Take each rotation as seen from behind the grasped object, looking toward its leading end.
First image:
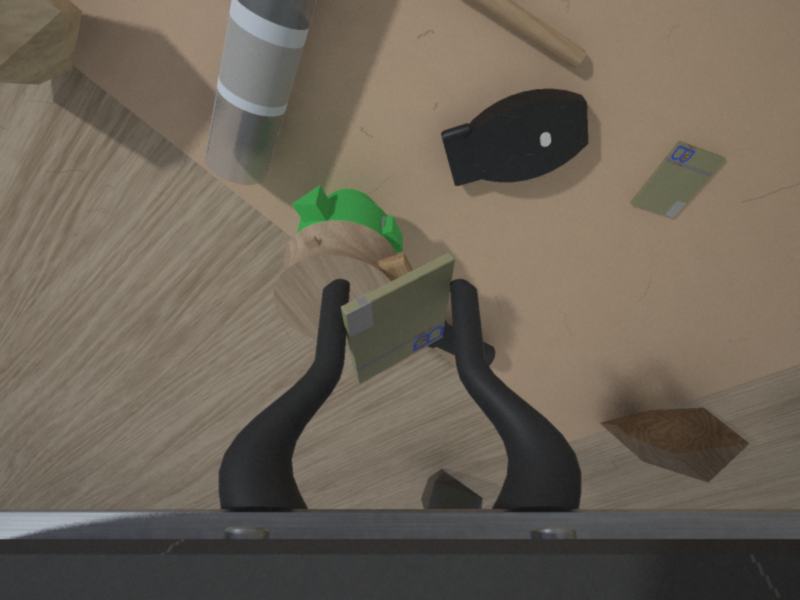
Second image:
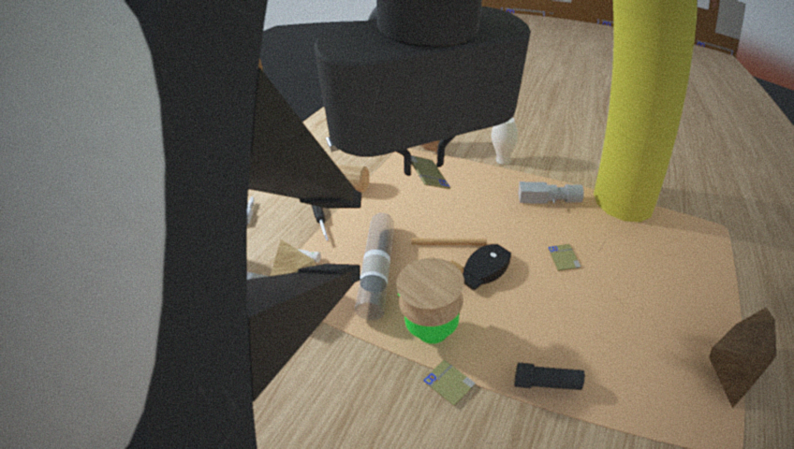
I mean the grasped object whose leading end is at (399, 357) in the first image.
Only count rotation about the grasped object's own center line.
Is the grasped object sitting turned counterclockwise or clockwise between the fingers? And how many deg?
32.0° counterclockwise
